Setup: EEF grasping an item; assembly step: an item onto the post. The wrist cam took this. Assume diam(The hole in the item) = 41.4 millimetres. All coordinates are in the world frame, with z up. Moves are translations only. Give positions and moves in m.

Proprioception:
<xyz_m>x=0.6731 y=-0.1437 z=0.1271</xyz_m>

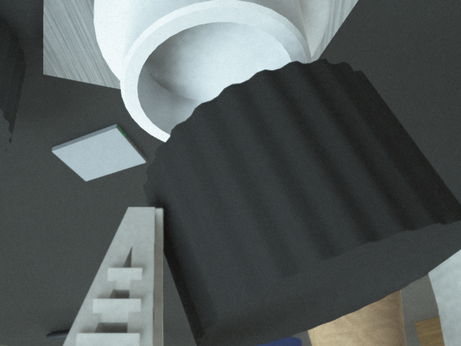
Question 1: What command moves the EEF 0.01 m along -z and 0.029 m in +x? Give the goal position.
x=0.7021 y=-0.1437 z=0.1171
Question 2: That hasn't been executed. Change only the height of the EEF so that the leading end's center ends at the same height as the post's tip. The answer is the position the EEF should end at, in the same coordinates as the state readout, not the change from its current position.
x=0.6731 y=-0.1437 z=0.1091
